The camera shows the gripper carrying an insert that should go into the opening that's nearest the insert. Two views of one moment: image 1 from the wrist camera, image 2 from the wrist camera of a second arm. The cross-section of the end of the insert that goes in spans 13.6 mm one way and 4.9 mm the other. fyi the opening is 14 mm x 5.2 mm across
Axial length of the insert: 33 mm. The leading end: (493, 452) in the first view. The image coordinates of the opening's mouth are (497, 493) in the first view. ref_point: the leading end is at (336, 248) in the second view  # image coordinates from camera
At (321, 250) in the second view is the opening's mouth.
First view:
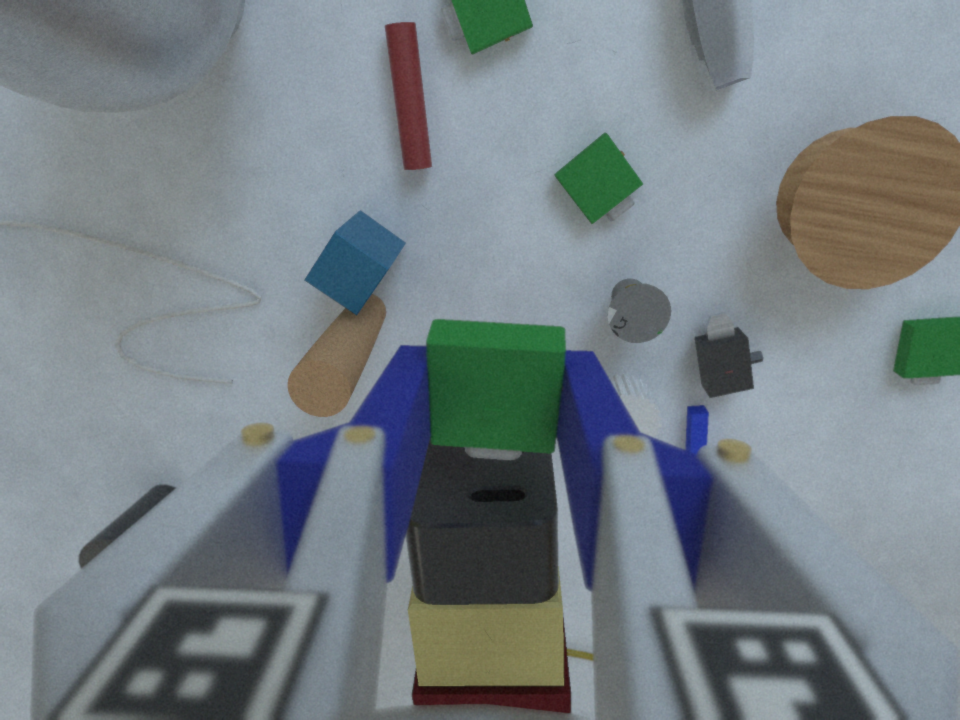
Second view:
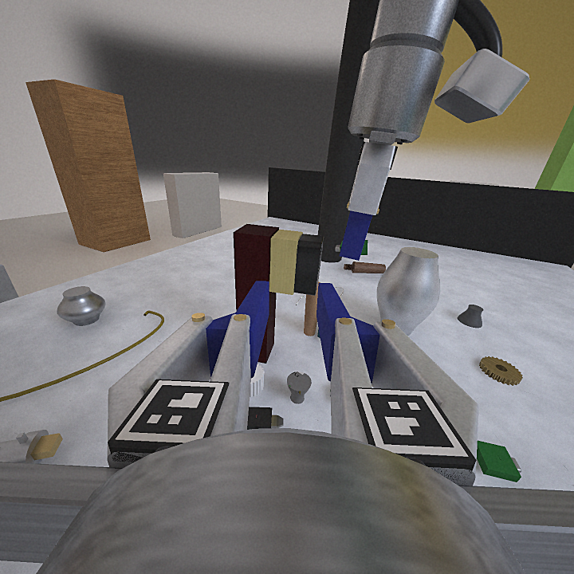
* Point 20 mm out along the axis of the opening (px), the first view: (493, 425)
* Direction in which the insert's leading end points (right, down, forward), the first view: [-0.01, 0.82, 0.57]
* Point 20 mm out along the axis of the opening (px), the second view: (339, 252)
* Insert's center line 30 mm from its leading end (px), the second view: (364, 247)
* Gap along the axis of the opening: 15.5 mm
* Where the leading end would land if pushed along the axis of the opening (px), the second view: (321, 246)
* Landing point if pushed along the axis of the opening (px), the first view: (496, 505)
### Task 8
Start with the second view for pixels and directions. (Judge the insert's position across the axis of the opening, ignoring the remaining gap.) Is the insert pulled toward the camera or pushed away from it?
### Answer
pulled
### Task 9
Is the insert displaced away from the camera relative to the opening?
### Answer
No
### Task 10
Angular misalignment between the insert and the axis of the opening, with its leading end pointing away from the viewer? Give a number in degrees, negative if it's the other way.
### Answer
8
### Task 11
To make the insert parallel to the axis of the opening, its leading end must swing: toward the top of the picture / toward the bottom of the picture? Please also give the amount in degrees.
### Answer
Up, 9°
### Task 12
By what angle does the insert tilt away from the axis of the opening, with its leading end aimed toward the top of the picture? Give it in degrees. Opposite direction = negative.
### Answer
-9
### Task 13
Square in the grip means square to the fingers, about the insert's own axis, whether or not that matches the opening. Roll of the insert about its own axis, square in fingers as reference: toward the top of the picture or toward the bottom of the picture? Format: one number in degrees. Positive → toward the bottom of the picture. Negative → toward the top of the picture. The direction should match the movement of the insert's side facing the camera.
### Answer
-3
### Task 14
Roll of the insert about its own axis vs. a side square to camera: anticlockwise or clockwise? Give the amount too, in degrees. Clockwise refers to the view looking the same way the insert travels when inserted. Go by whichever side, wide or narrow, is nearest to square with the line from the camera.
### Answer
Unclear from this view: probably between 6° anticlockwise and 43° anticlockwise. I'd look again from closer, or from another side.
